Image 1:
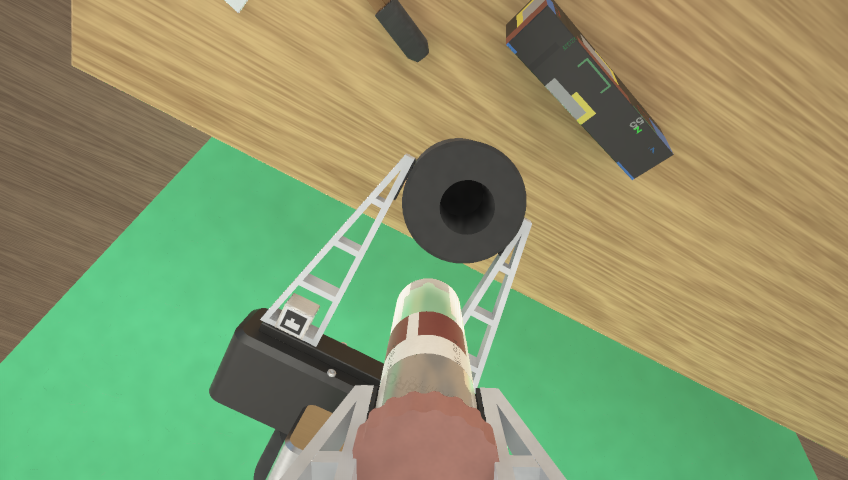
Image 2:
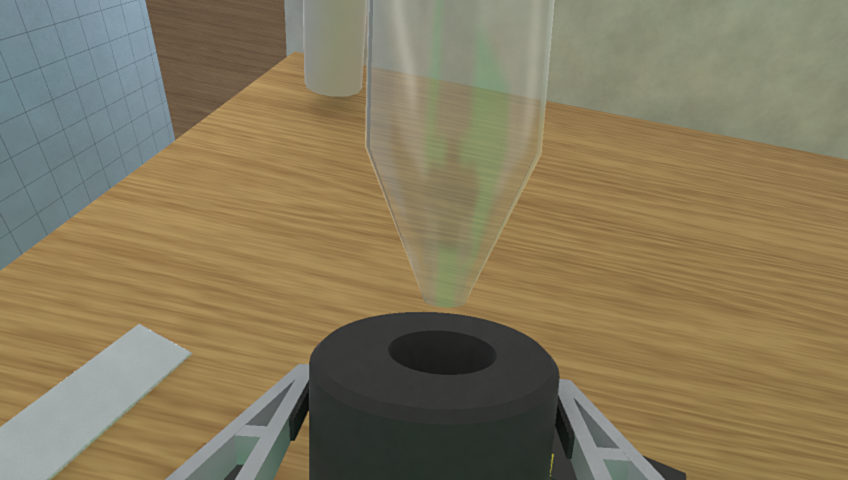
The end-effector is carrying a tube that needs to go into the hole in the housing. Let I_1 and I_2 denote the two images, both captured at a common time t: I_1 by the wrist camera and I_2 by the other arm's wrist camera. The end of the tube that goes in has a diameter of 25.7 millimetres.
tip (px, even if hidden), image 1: x=428, y=289
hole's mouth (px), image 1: x=467, y=207
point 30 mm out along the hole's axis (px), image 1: x=472, y=219
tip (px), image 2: x=444, y=301
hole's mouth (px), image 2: x=442, y=350
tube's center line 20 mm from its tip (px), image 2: x=451, y=172
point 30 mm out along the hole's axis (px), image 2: x=448, y=230
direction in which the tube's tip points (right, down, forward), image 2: [-0.04, 0.99, 0.17]
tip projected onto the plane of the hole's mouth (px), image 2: x=437, y=441
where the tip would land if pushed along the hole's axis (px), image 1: x=428, y=272

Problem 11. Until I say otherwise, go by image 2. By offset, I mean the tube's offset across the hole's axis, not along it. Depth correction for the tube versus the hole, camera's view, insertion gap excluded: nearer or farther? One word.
farther

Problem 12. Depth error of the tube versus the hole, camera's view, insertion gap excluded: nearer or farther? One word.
nearer

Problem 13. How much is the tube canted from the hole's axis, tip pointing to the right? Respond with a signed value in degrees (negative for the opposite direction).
0
